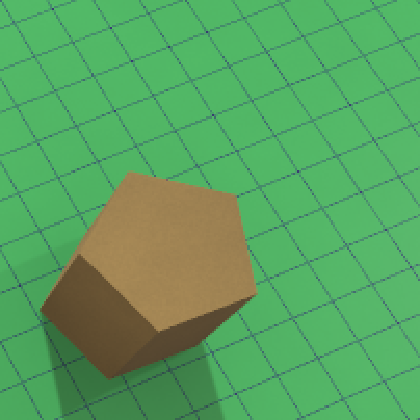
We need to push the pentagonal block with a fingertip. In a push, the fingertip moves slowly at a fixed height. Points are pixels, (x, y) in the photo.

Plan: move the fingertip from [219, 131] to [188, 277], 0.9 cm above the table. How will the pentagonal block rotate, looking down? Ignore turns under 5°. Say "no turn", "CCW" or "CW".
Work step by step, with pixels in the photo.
In the photo, it goes mostly down.
The center of mass is at [145, 278]. Projected to the push's height, it's at [133, 290].
The push's line passes right of the center of mass.
Pushing down, right of the center of mass, turns it clockwise.
Answer: CW
